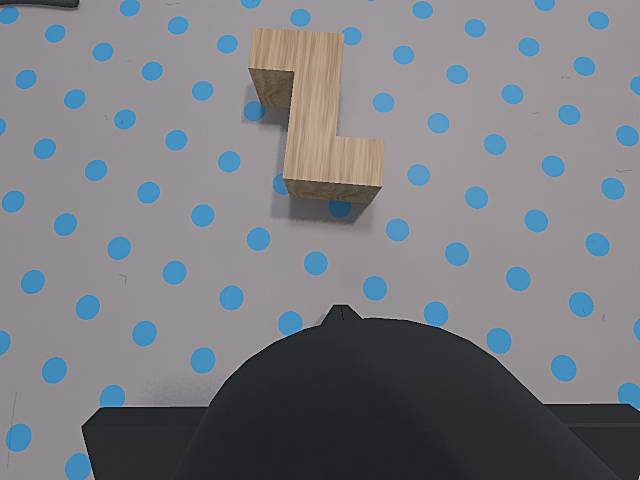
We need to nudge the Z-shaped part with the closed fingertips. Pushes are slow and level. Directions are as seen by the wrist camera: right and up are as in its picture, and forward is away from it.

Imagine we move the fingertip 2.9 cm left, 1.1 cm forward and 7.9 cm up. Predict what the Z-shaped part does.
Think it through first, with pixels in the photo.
The push goes from (340, 310) to (289, 170).
In the photo, it goes mostly up.
The center of mass is at (315, 120).
The push's line passes left of the center of mass.
Pushing up, left of the center of mass, turns it clockwise.
Answer: It slides, and turns clockwise by about 10° (seen from above).

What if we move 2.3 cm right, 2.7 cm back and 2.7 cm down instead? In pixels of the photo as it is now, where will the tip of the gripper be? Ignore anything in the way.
(398, 391)
